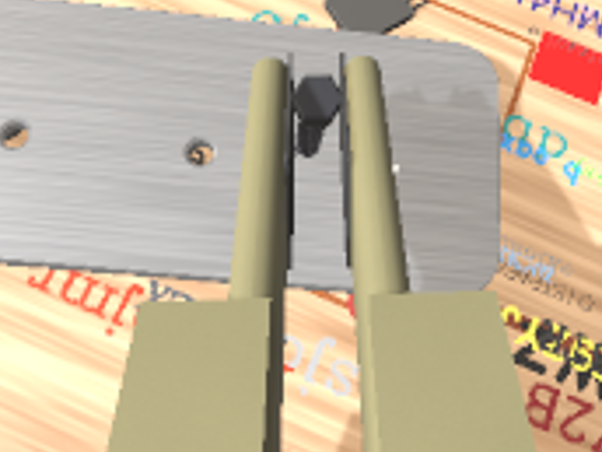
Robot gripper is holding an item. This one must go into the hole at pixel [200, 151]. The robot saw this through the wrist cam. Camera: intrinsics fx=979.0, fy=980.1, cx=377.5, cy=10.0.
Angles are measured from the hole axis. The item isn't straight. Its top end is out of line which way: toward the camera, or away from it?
toward
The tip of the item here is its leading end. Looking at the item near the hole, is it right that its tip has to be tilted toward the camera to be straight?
Yes
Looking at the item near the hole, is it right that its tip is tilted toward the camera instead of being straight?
No
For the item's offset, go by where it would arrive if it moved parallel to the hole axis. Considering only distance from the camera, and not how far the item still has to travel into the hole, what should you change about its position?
Move it farther from the camera
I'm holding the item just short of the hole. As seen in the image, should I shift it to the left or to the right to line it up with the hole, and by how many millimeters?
To the left, 26.0 mm
